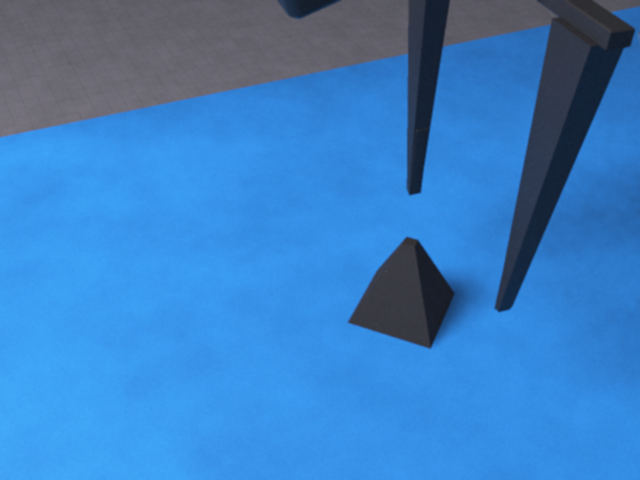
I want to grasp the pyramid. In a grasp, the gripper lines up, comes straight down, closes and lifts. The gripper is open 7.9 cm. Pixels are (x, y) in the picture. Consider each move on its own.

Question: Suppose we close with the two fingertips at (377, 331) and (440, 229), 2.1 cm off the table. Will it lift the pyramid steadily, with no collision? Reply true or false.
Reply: true

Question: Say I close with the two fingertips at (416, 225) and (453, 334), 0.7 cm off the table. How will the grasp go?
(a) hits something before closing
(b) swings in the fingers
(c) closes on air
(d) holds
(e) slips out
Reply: e

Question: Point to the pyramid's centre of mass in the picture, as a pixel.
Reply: (404, 289)
